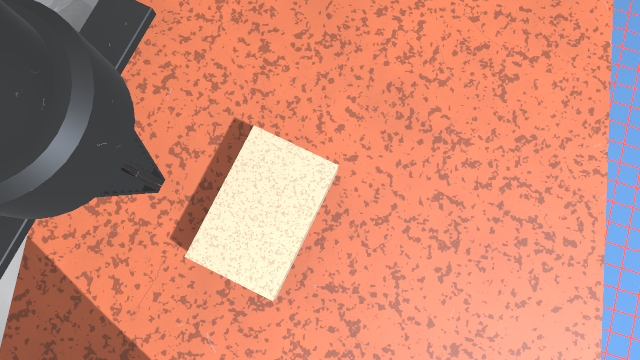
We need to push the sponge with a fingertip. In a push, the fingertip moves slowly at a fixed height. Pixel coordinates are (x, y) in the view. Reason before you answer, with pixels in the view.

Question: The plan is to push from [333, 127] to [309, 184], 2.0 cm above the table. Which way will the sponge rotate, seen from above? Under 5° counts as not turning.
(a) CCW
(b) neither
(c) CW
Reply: Center of mass: [265, 212]
Looking along the push, its line passes 1.9 cm left of the center of mass.
Pushing on the left turns it clockwise.
Answer: c
